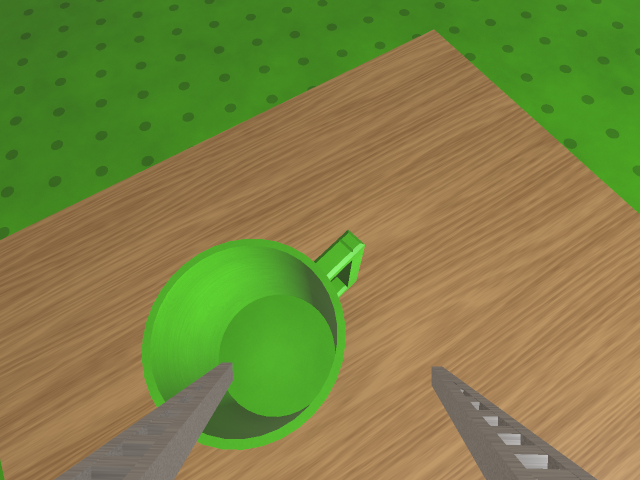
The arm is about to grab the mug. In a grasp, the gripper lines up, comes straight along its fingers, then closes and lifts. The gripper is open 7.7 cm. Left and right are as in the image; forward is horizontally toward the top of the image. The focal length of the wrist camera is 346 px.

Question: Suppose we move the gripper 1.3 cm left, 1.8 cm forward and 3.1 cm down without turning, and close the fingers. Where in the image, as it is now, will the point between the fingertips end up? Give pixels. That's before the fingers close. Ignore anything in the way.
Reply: (303, 334)

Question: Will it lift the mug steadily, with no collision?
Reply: Yes.

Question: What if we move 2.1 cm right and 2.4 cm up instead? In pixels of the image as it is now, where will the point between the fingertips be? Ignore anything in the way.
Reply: (397, 372)

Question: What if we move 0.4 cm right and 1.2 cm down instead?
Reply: (341, 374)

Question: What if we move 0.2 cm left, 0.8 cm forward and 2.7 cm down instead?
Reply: (326, 356)

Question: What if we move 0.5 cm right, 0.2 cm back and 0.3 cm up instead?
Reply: (344, 379)
